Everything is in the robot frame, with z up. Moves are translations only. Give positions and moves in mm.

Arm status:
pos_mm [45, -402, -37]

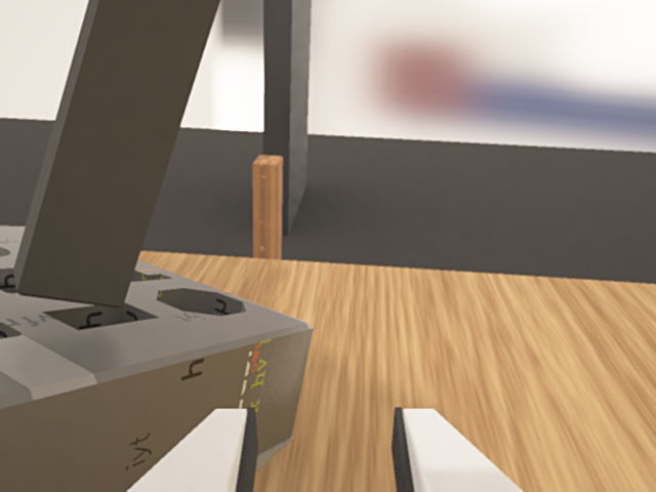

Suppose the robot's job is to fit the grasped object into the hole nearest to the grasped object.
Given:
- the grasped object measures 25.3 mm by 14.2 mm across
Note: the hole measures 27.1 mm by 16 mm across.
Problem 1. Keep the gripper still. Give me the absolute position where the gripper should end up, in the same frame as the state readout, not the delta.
[45, -402, -37]
